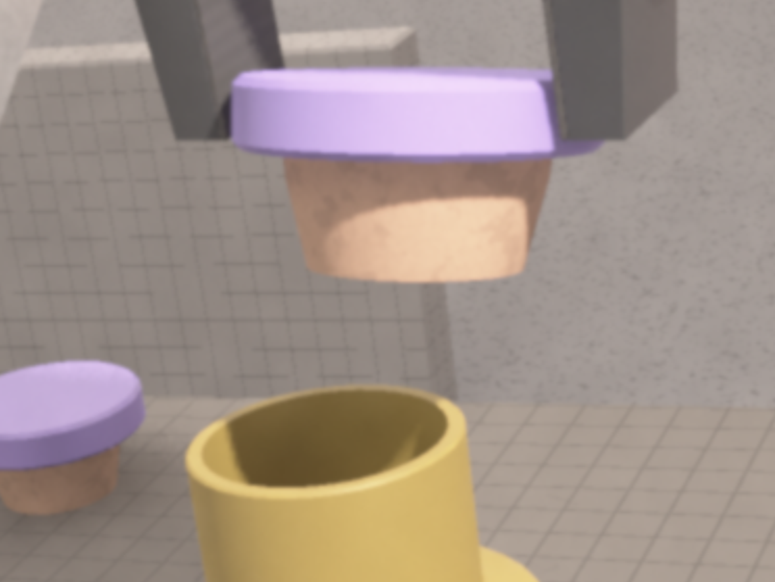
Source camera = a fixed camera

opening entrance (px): (324, 436)
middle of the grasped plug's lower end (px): (415, 267)
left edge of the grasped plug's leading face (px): (307, 267)
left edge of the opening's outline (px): (201, 453)
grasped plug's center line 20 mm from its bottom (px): (418, 104)
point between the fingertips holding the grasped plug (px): (416, 117)
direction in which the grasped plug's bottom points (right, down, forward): [0.00, 0.97, 0.25]
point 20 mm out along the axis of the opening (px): (304, 295)
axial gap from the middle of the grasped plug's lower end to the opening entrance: 24.6 mm
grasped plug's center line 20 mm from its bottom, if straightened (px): (396, 111)
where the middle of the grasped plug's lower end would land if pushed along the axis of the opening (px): (436, 447)
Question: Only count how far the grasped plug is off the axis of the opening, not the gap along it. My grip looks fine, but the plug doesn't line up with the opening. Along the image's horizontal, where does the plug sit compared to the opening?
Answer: To the right of it.
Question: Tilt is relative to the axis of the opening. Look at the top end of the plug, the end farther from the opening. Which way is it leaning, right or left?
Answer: Right
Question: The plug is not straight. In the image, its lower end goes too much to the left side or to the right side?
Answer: left
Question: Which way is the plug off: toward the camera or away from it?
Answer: Toward the camera, 9.1 mm.
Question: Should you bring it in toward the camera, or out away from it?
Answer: Out away from it
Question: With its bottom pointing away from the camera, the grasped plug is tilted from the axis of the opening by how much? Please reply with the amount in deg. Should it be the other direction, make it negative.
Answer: -11
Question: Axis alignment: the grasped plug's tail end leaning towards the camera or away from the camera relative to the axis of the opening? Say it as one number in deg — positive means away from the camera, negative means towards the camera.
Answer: 11
